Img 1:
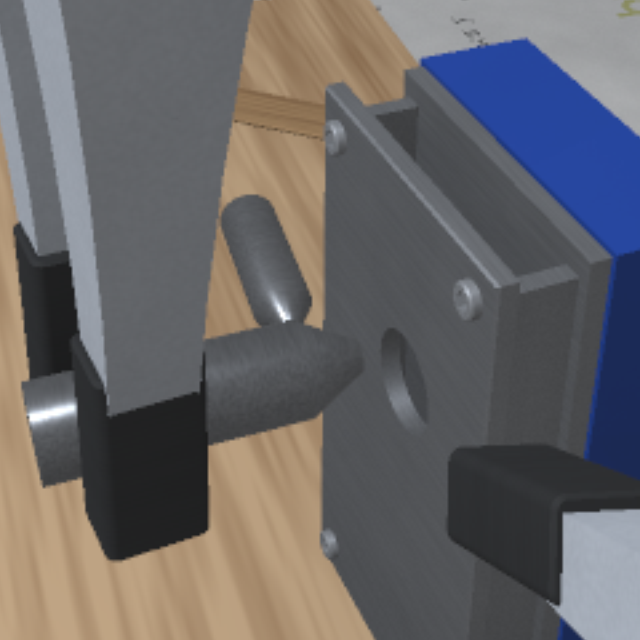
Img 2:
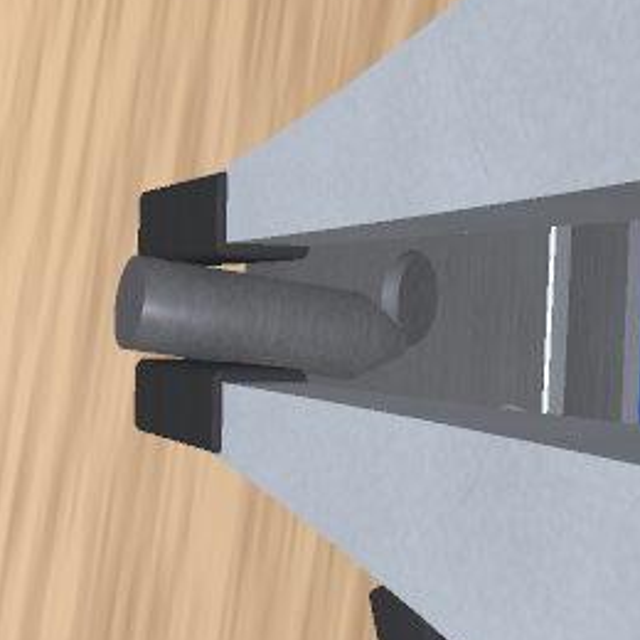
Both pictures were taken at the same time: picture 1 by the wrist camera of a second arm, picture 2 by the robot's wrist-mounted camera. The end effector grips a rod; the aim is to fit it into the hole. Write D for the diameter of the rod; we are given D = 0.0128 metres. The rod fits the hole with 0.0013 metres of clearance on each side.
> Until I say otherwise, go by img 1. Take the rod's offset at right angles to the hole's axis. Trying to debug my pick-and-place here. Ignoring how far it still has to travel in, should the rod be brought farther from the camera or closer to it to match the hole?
Farther
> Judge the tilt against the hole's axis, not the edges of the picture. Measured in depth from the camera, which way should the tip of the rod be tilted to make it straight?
Away from the camera
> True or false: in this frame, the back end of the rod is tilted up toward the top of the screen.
True
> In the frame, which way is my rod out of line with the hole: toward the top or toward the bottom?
top
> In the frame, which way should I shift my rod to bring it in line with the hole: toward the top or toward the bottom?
bottom
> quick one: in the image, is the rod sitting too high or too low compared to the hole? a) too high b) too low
a
